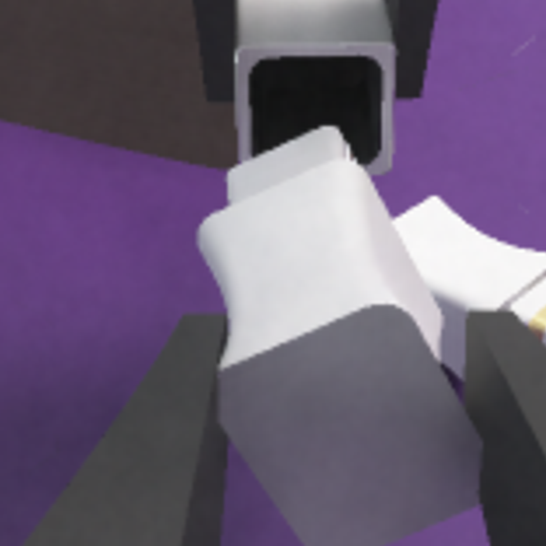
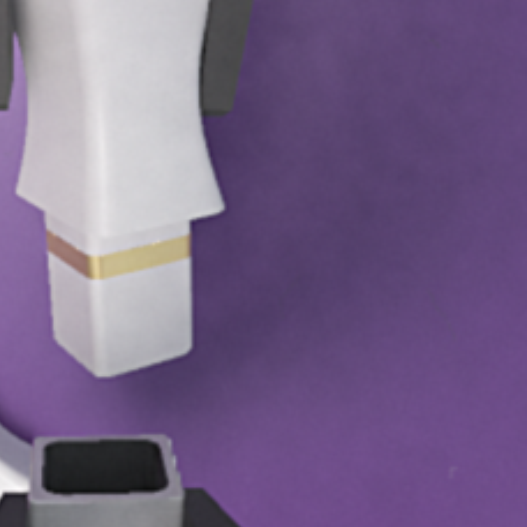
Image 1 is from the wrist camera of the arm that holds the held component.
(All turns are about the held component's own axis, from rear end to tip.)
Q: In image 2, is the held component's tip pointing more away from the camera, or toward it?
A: away
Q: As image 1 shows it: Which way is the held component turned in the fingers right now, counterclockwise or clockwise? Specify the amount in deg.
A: counterclockwise, 25 degrees
